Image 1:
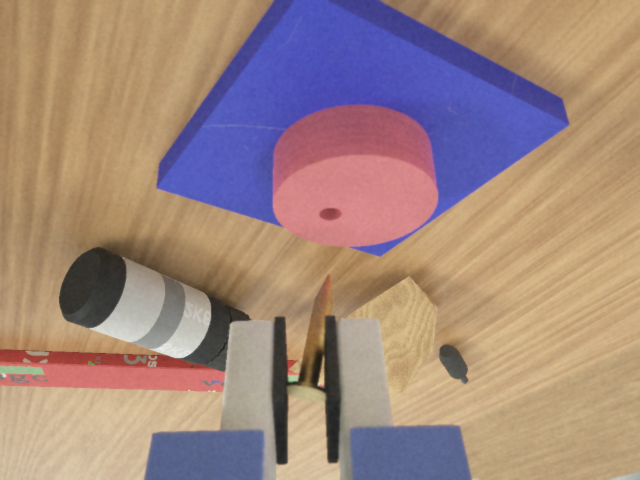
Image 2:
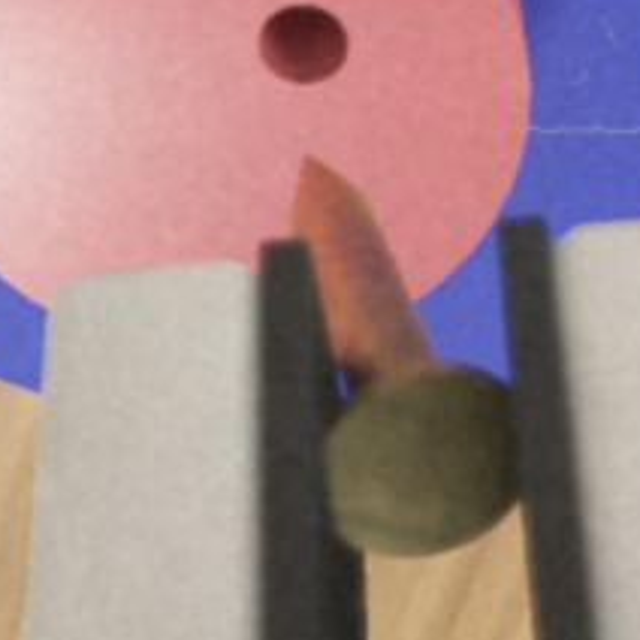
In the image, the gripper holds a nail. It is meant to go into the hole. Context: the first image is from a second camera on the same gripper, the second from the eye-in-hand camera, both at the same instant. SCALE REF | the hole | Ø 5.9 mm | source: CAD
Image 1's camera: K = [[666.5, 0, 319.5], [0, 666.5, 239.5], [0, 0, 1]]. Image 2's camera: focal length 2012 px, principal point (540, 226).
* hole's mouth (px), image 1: (330, 214)
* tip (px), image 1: (329, 275)
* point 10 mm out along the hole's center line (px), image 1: (331, 248)
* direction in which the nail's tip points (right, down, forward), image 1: [0.18, -0.85, 0.49]
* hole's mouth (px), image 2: (303, 44)
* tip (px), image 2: (308, 160)
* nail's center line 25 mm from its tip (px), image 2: (404, 406)
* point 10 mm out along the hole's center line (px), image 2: (299, 120)
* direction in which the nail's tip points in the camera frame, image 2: [-0.28, -0.49, 0.82]
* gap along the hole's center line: 17.0 mm
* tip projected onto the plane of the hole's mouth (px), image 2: (315, 27)
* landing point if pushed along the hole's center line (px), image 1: (326, 216)
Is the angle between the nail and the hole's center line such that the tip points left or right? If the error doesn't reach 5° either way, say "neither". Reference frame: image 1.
right
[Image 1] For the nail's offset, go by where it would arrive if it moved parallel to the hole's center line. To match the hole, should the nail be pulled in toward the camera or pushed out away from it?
Pulled in
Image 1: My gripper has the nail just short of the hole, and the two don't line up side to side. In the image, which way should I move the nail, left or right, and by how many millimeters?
Right, 1.0 mm
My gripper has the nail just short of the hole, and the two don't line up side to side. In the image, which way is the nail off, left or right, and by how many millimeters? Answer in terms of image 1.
Left, 1.0 mm
